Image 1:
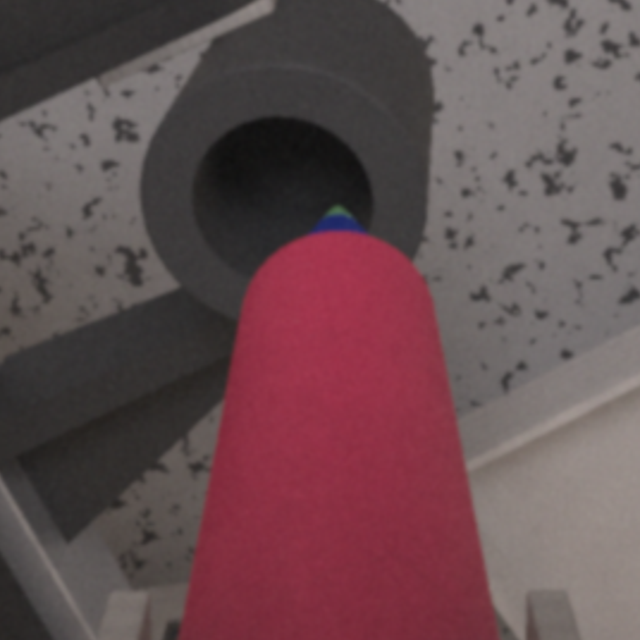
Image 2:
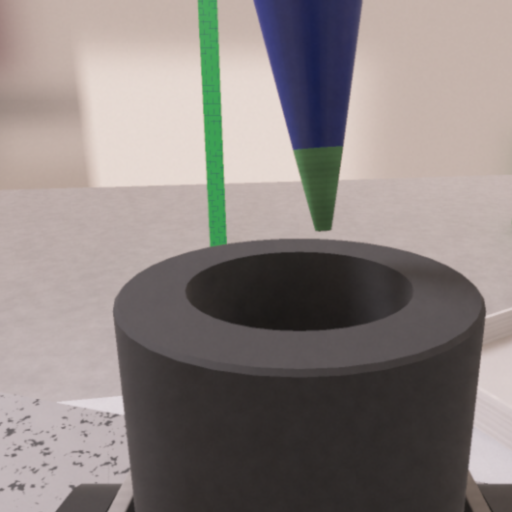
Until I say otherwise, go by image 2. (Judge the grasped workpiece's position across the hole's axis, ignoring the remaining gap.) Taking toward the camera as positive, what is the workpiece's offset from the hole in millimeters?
-6.5 mm
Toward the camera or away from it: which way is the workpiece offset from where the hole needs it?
Away
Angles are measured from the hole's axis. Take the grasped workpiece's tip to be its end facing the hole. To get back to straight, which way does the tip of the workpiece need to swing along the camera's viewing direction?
Away from the camera
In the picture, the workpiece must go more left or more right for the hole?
More left
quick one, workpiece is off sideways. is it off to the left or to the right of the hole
to the right
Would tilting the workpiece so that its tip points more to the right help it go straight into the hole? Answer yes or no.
no
